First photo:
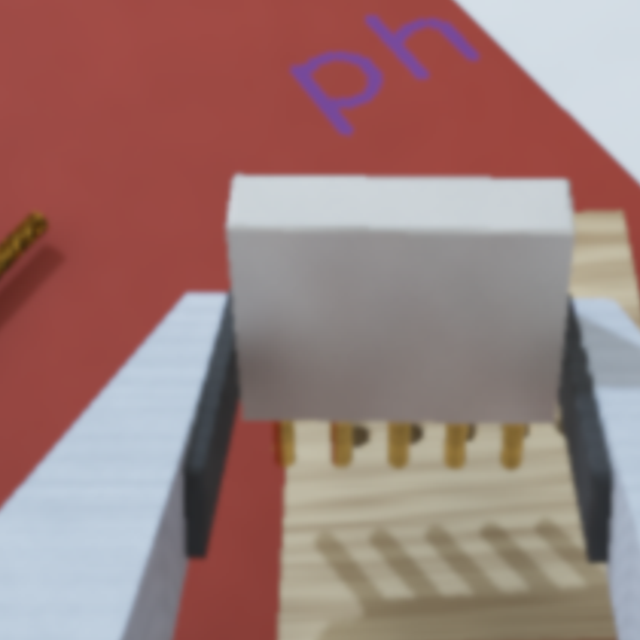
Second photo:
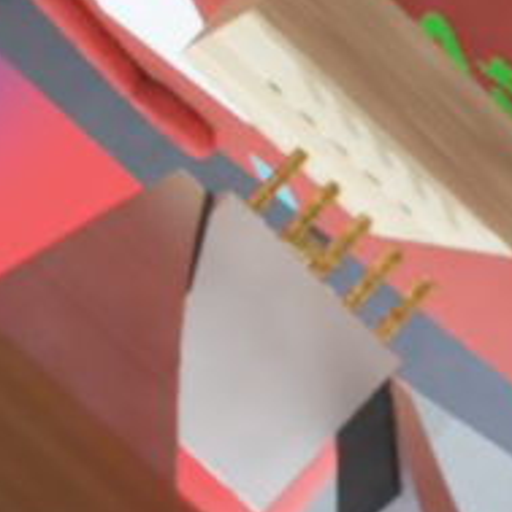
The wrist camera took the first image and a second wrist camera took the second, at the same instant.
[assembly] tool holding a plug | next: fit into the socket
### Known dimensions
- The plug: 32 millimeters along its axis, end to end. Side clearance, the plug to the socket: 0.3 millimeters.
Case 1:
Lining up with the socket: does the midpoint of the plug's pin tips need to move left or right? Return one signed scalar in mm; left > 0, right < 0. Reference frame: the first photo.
-6.2
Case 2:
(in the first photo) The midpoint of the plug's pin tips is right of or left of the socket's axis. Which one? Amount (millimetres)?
left, 6.2 mm
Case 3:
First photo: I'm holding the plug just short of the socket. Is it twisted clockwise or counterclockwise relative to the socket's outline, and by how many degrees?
Clockwise, 2 degrees.
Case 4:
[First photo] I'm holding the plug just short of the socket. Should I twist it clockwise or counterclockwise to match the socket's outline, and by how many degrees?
Counterclockwise, 2 degrees.
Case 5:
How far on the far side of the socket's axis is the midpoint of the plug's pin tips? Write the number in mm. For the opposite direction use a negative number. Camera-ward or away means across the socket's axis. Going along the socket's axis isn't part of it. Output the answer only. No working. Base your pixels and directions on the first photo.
-6.8
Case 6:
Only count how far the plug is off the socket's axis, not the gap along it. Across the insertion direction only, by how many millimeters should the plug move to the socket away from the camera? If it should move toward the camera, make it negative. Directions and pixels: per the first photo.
+6.8 mm
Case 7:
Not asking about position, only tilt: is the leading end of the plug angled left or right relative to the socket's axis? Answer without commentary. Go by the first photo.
left
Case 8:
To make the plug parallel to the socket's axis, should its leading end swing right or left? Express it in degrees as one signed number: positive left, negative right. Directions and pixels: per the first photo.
-3
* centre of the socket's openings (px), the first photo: (463, 429)
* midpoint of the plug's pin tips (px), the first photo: (398, 460)
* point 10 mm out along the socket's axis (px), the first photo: (461, 360)
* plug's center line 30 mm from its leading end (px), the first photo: (401, 217)
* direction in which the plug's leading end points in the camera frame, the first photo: [-0.01, 0.79, 0.61]
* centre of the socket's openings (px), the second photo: (339, 147)
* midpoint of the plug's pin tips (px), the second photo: (368, 217)
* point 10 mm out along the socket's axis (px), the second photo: (282, 214)
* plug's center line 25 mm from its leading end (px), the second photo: (210, 383)
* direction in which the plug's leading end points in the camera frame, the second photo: [0.68, -0.72, 0.10]
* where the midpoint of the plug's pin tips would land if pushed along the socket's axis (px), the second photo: (396, 184)
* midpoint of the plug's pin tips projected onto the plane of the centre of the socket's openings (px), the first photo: (400, 492)
